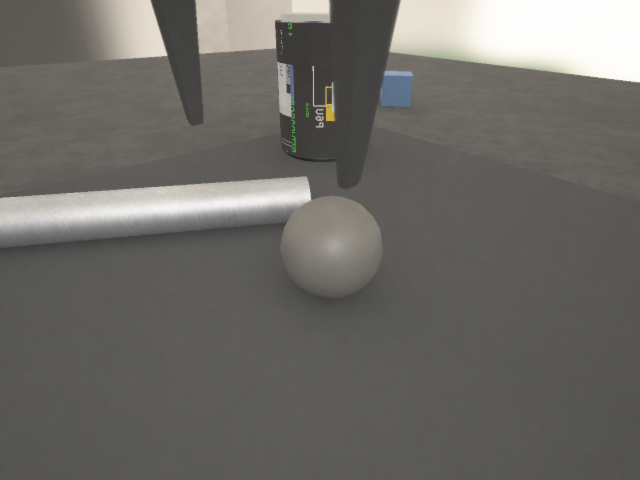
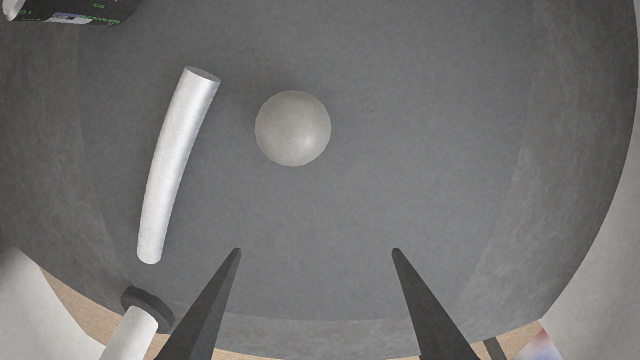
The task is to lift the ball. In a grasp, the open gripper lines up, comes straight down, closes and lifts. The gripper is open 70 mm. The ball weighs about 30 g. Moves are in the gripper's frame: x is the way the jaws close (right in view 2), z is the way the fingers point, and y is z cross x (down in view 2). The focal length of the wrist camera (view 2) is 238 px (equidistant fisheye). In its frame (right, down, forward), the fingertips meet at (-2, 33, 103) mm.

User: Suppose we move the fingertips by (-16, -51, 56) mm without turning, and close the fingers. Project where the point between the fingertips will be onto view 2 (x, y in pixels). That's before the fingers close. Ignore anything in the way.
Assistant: (289, 119)

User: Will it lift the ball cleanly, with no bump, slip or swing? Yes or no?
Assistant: Yes

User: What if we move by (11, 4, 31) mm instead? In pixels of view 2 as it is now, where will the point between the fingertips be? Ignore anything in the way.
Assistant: (335, 224)

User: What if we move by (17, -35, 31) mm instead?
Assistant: (350, 157)
